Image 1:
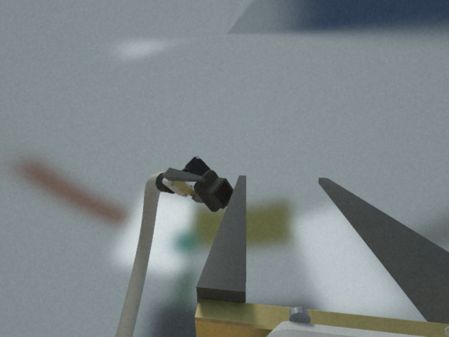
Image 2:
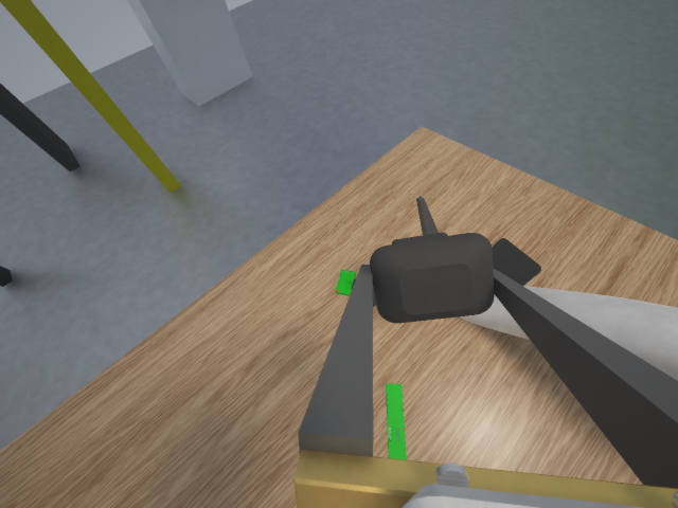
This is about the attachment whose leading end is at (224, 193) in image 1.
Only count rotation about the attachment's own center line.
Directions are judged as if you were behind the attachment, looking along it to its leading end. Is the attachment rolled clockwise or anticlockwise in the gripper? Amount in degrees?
11 deg anticlockwise
